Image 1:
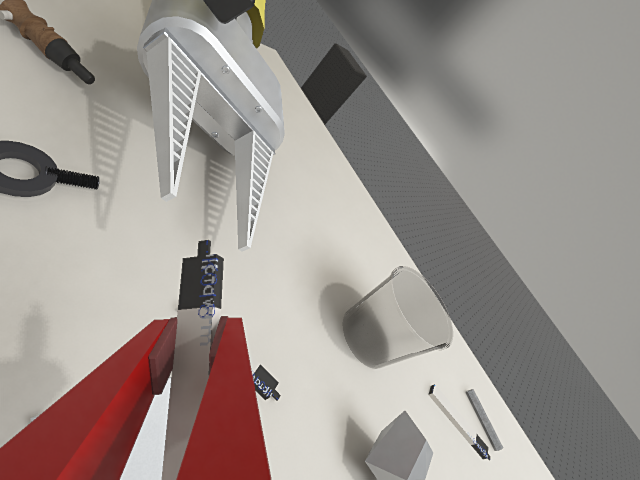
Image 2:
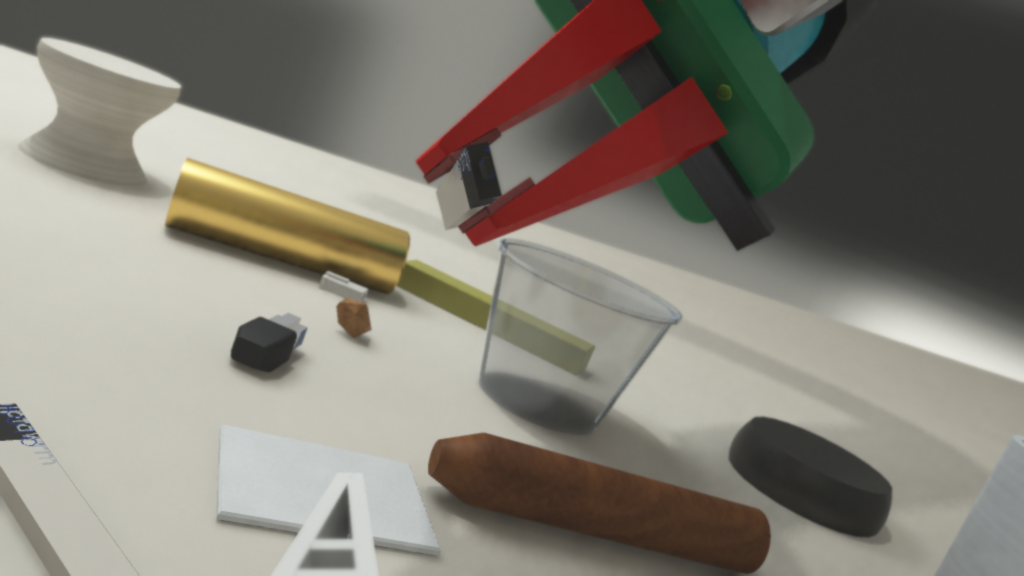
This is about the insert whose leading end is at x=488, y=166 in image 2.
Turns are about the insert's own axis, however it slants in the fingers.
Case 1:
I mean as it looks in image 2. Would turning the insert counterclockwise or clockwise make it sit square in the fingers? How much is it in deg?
counterclockwise, 20.8°
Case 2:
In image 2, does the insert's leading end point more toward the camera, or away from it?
toward
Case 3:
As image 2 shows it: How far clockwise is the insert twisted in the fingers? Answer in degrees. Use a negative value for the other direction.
20.8
